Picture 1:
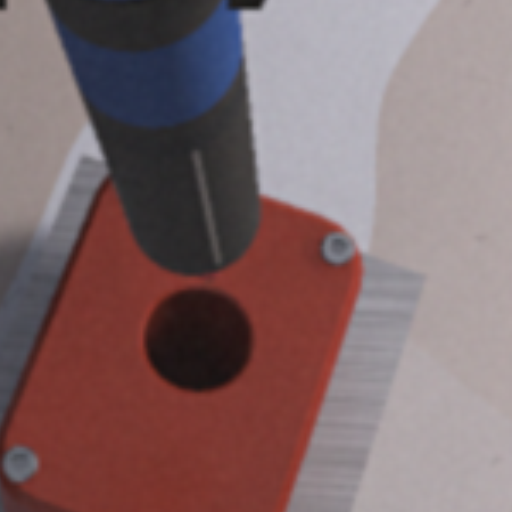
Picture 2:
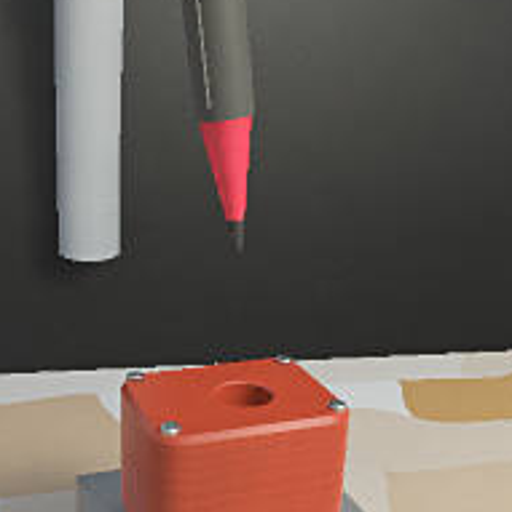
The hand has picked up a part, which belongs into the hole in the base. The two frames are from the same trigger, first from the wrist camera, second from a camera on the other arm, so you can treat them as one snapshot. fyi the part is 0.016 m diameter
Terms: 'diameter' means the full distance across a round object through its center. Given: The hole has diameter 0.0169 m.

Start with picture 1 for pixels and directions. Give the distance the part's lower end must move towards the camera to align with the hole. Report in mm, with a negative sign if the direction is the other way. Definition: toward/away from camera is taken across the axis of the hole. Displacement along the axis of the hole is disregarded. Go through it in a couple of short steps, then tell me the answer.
Picture 1: bottom at (209, 276), hole at (196, 338)
Picture 2: bottom at (238, 250), hole at (244, 393)
Let g be the gap along the axis, d the offset away from picture 1's camera, and s the offset to the right in picture 1
s ≈ 0.8 mm
In picture 1 it looks 8.5 mm out along the axis: 0.29 g + 0.96 d = 8.5
In picture 2 it looks 39.3 mm out along the axis: 0.9 g + 0.26 d - 0.34 s = 39.3
Solving: g = 45.4 mm, d = -4.9 mm
Answer: -4.9
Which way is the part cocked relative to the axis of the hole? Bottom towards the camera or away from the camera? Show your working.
If it were straight, the part would be seen about 19° from end-on
It's seen about 13° from end-on
Its top leans 19 - 13 = 6° towards the camera, so its bottom points away from the camera
Answer: Away
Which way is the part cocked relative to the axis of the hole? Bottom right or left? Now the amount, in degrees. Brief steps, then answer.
Bottom at (209, 276)
50 mm back along its center line: (187, 180)
If it were straight, that would be at (228, 135)
The difference has a component of 35.0 px left
At about 8.82 px/mm, that's 35.0 / 8.82 = 4.0 mm
Its top leans asin(4.0 / 50) = 5° that way, so its bottom points right
Answer: 5° right
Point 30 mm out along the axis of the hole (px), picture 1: (204, 277)
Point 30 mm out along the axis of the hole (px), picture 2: (248, 298)
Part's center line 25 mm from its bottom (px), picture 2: (229, 160)
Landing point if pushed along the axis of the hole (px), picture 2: (232, 397)
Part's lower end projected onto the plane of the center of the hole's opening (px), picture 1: (197, 368)
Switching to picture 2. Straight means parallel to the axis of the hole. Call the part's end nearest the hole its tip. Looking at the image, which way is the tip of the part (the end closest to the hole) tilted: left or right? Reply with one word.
right
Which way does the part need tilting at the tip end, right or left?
Left
